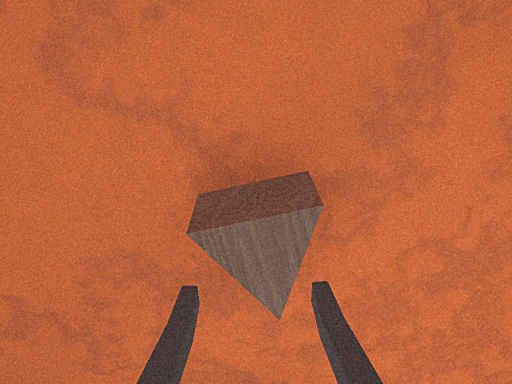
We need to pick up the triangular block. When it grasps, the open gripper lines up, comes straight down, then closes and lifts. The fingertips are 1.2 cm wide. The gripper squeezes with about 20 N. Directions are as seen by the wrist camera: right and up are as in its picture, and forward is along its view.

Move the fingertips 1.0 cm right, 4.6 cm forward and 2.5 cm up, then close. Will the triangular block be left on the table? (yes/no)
yes

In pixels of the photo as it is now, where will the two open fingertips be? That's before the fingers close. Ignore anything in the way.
[229, 229] and [317, 226]

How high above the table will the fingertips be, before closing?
1.0 cm
